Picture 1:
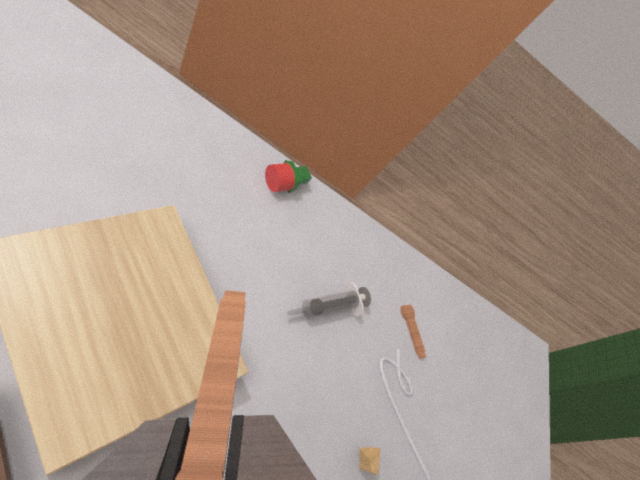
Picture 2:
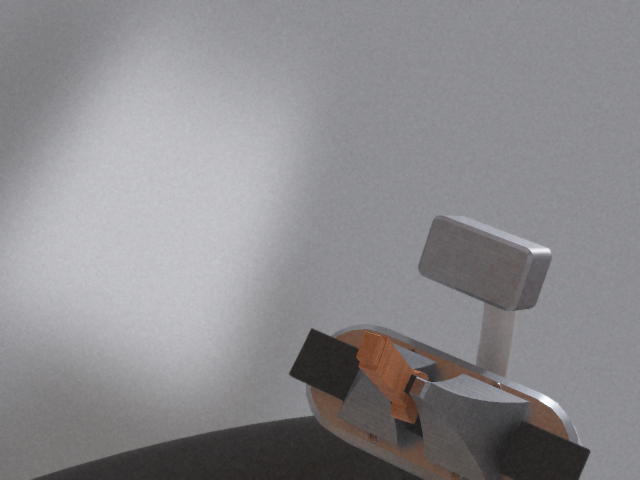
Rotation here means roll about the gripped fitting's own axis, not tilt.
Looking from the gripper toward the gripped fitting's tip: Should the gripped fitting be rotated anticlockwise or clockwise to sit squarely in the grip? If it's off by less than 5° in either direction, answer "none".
anticlockwise
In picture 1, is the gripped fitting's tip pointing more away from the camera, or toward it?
away
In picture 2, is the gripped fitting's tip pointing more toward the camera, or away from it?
toward
